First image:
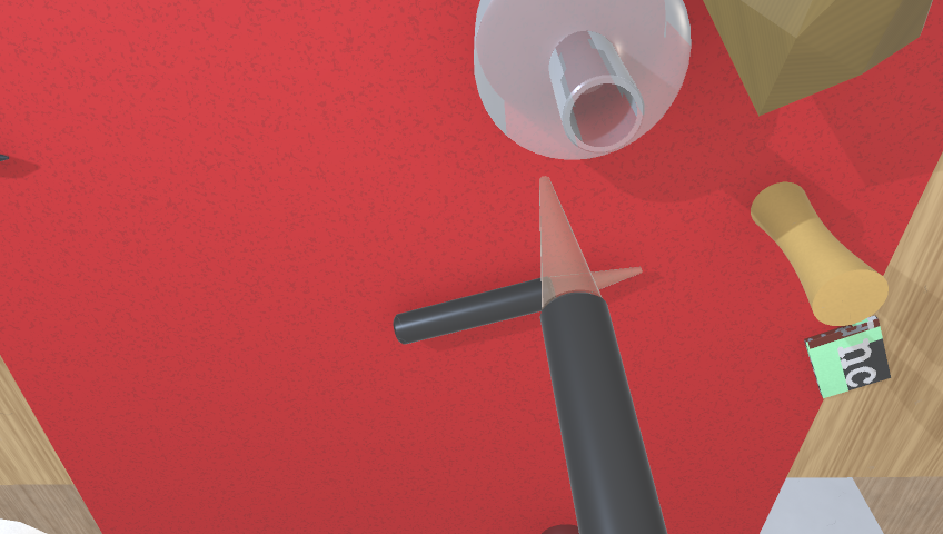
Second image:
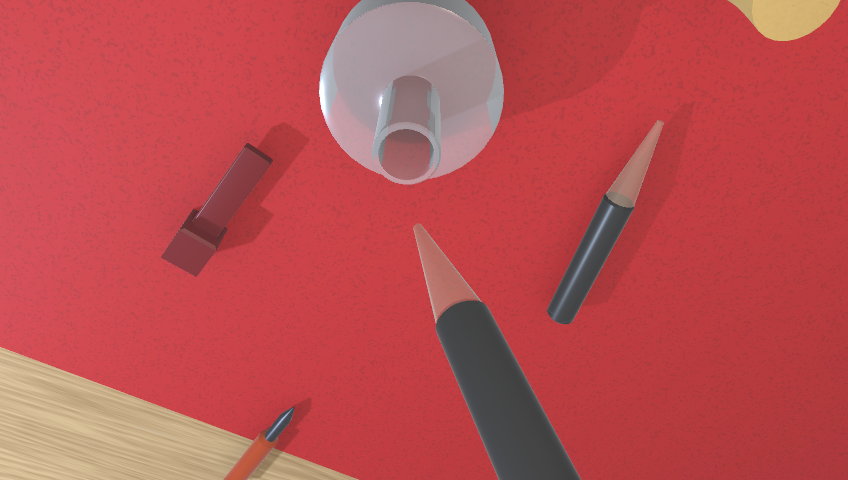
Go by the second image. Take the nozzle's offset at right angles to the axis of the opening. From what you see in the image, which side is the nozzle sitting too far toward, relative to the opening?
The right

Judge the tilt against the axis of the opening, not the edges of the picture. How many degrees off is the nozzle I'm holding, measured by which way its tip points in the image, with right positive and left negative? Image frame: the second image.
-18°

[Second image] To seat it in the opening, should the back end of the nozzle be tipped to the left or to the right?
left

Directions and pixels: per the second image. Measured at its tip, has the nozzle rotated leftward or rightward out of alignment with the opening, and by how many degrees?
Leftward, 18°

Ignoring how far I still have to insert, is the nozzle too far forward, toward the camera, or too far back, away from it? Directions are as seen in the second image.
It's too far back.

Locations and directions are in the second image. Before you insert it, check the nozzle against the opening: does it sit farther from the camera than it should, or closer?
Farther

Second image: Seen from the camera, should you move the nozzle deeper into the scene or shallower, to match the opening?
Shallower

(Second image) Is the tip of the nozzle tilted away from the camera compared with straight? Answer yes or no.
no
